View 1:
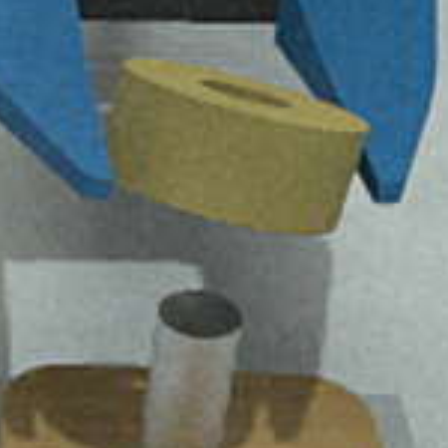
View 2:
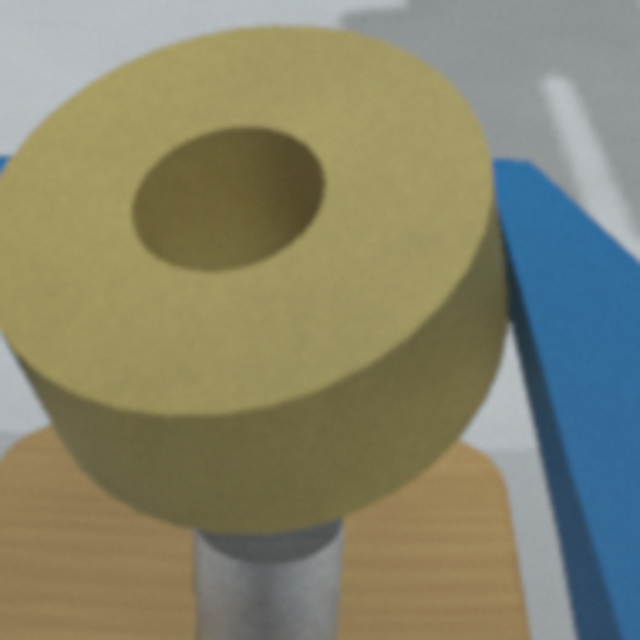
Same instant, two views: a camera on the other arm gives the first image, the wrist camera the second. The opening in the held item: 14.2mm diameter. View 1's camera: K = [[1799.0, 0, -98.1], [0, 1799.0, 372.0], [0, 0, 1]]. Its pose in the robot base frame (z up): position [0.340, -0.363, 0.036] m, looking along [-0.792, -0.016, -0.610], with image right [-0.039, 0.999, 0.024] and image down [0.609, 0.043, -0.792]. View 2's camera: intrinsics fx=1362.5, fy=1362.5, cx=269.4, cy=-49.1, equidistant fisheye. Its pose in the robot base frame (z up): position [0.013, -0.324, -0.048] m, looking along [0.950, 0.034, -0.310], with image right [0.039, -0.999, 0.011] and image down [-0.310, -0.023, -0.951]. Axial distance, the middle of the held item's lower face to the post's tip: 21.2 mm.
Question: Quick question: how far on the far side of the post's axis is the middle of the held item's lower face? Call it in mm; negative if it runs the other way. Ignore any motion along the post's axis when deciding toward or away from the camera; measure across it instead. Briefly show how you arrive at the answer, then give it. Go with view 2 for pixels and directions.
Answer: View 2: lower end at (271, 330), post at (268, 513)
View 1: lower end at (215, 194), post at (199, 314)
Let g be the gap along the axis, d the offset away from view 2's camera, and s the offset to the right in view 2
s ≈ 0.0 mm
In view 2 it looks 14.7 mm out along the axis: 0.75 g + 0.67 d = 14.7
In view 1 it looks 18.4 mm out along the axis: 0.82 g - 0.56 d - 0.12 s = 18.4
Solving: g = 21.2 mm, d = -1.8 mm
So: -1.8

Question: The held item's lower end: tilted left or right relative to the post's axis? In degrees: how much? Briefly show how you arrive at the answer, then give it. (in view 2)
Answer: Lower end at (271, 330)
10 mm back along its center line: (244, 249)
If it were straight, that would be at (272, 221)
The difference has a component of 27.1 px left
At about 13.34 px/mm, that's 27.1 / 13.34 = 2.0 mm
Its back end leans asin(2.0 / 10) = 12° that way, so its lower end points right
So: Right, 12°

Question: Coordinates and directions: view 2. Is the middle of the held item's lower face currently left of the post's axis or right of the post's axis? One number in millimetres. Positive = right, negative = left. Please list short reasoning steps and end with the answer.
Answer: Lower end at (271, 330), post at (268, 513)
Gap along the axis ≈ 21.2 mm
Pushed straight on, it lands at (268, 526)
Its miss has a component of 0.2 px right
Scale that way ≈ 11.4 px/mm
Offset = 0.2 / 11.4 = 0.0 mm
So: 0.0

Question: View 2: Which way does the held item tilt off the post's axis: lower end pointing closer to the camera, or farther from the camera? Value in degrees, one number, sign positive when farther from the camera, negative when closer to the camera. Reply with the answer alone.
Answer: 18
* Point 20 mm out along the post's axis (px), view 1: (216, 207)
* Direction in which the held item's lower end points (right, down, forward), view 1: [-0.23, 0.92, 0.32]
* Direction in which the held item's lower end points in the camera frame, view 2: [0.20, 0.79, 0.58]
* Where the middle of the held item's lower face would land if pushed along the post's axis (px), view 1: (198, 307)

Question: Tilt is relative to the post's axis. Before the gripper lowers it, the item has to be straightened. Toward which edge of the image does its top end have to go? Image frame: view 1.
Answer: Left

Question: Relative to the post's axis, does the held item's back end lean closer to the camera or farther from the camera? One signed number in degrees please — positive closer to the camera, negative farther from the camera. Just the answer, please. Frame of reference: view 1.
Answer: -20

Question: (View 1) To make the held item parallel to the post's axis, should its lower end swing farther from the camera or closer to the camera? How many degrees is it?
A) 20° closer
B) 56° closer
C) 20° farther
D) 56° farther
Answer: C
